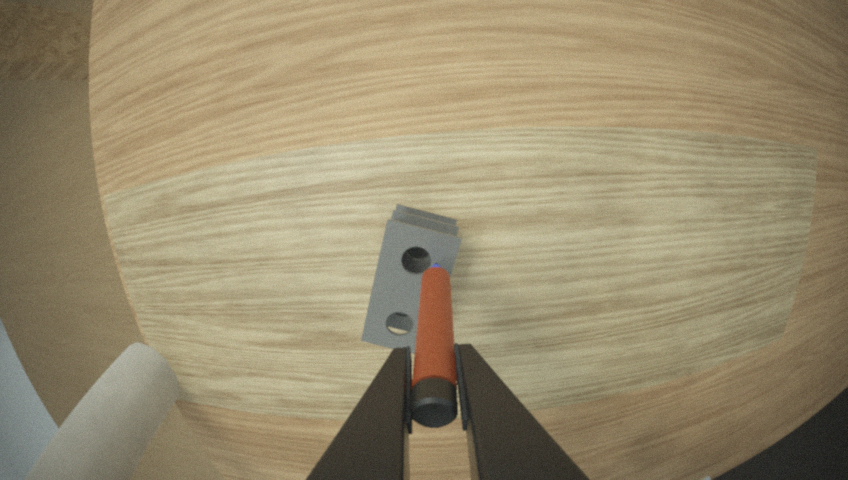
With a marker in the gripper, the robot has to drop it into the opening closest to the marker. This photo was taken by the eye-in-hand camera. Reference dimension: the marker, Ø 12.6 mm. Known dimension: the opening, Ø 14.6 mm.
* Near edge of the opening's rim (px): (417, 246)
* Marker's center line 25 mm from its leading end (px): (435, 289)
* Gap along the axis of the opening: 0.2 mm
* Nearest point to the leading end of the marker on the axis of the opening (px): (416, 261)
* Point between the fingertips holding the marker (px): (432, 351)
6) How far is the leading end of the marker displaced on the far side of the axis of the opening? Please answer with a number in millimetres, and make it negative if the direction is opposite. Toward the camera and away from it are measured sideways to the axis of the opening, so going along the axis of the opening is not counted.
0.6
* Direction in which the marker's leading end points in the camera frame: [0.04, -0.37, 0.93]
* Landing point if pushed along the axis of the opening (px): (436, 263)
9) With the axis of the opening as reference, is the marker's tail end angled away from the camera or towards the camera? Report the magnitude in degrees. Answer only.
5° away
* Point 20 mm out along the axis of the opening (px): (413, 277)
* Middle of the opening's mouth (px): (416, 261)
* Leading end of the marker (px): (436, 263)
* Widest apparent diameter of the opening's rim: 30 px
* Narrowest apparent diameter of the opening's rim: 28 px
